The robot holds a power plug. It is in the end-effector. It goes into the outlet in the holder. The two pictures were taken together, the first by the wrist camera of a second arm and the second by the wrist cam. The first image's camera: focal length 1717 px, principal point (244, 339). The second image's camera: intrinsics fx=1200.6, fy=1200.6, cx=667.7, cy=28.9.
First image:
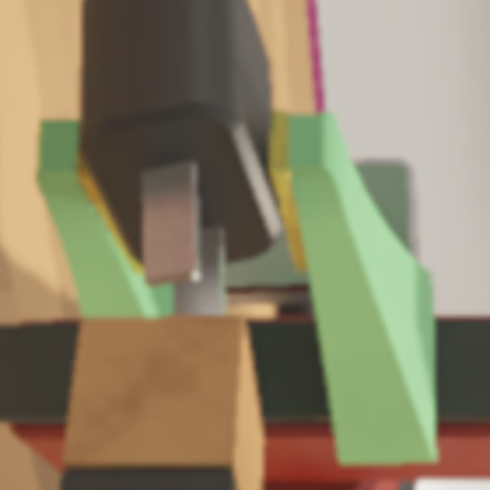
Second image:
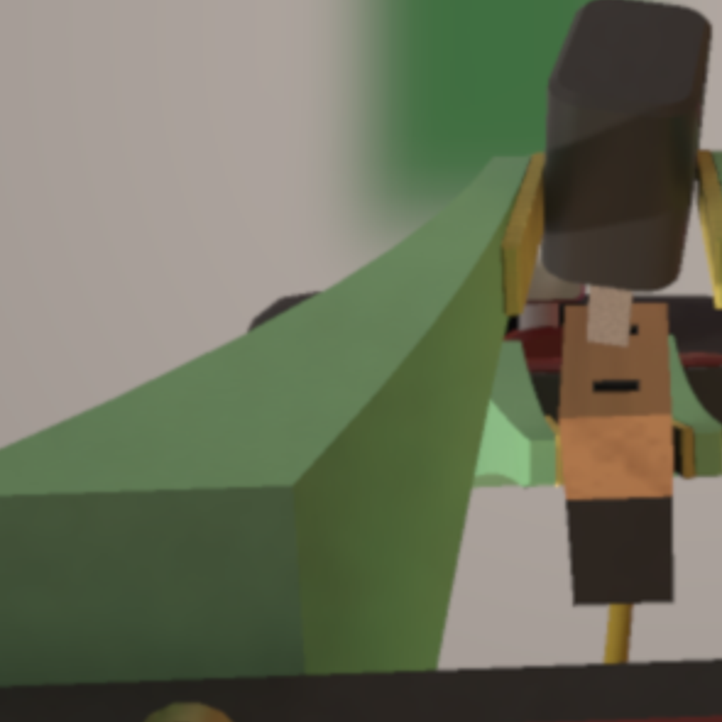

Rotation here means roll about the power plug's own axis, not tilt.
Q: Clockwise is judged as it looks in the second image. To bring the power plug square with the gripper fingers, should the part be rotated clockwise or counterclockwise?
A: Counterclockwise
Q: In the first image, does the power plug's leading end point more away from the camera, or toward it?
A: Toward
